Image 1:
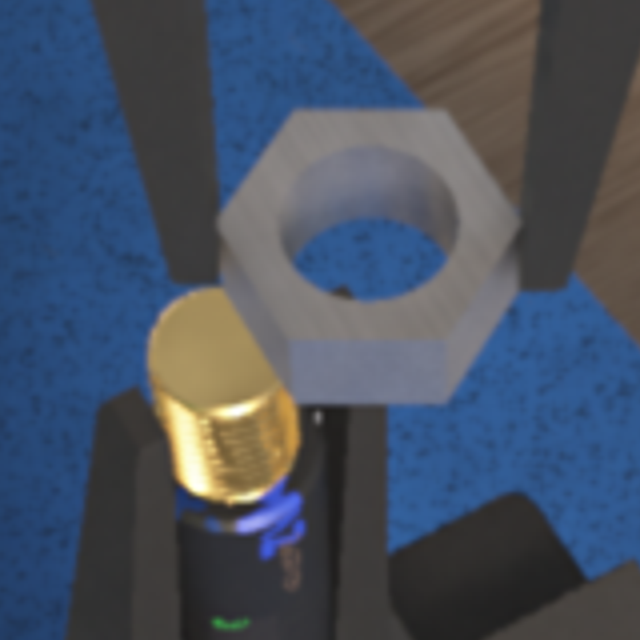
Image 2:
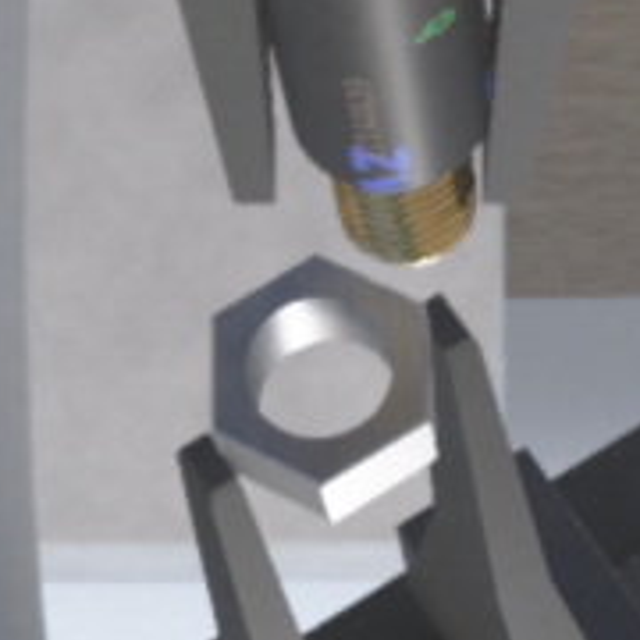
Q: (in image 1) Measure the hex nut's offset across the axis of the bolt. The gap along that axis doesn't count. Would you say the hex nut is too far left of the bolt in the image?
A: No
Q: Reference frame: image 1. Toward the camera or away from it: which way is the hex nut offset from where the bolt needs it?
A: Toward
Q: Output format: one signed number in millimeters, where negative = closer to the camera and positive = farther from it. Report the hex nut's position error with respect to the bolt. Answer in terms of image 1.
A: -2.7
